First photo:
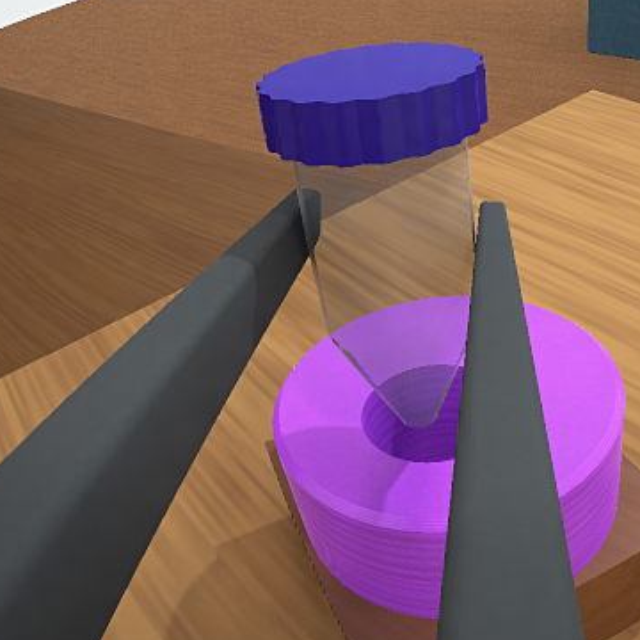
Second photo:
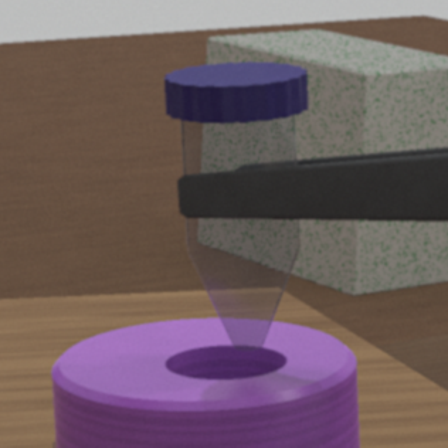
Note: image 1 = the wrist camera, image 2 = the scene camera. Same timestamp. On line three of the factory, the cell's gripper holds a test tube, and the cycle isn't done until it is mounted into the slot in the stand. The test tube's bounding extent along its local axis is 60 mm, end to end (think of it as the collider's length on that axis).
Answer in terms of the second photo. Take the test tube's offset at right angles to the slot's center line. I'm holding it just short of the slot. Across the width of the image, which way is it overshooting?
To the right.
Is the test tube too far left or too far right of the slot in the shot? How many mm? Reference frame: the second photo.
Right, 5 mm
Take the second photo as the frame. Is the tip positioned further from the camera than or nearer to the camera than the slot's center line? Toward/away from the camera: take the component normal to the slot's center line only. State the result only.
Nearer
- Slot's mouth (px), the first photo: [433, 409]
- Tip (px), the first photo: [419, 415]
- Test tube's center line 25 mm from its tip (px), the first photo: [400, 295]
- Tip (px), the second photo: [248, 347]
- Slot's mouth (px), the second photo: [225, 362]
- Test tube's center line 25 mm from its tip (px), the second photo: [243, 235]
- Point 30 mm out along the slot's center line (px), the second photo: [219, 229]
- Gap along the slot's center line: 4 mm
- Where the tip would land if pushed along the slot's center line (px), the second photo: [249, 366]
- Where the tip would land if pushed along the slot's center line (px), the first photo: [422, 433]
